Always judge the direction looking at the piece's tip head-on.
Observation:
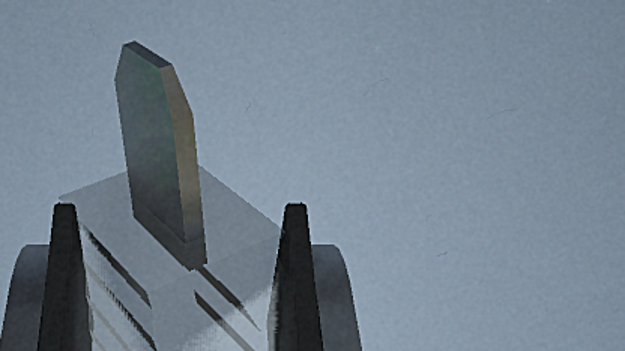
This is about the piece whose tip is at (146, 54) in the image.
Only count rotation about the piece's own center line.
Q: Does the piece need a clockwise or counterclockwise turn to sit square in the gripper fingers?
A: Clockwise
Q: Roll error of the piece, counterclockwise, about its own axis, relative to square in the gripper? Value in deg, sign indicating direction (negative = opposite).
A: +30.7
